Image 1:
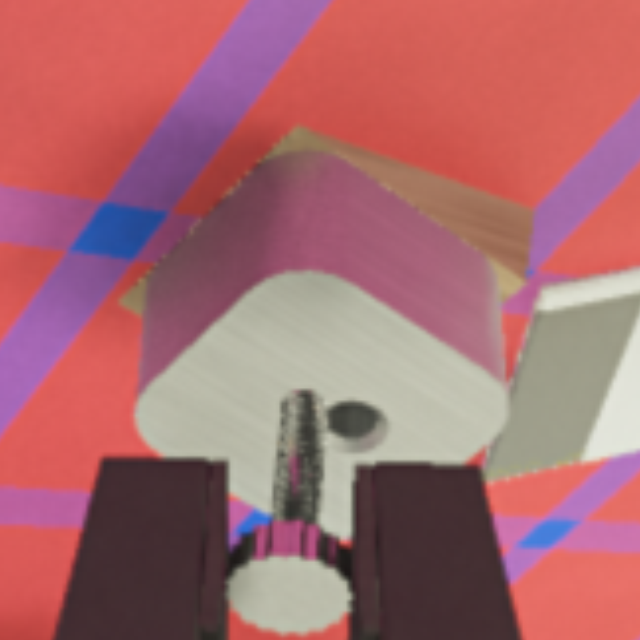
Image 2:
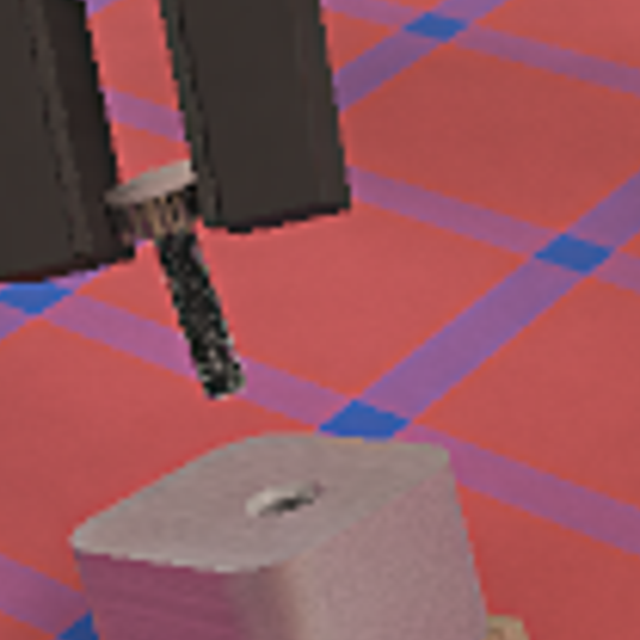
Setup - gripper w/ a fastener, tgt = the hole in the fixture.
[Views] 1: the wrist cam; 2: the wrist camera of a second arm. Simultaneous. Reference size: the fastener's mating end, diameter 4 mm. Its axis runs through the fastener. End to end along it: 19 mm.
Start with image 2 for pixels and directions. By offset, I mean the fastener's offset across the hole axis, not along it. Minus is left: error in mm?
-2.4 mm

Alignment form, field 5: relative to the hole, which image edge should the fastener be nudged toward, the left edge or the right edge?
Right edge

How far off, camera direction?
10.3 mm too far from the camera.

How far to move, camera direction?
10.3 mm toward the camera.

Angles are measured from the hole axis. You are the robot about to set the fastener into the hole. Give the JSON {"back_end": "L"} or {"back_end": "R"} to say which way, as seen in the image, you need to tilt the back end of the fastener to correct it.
{"back_end": "R"}

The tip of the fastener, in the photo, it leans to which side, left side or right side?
right

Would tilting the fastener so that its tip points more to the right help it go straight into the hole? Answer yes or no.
no

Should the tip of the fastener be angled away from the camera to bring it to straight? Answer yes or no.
no
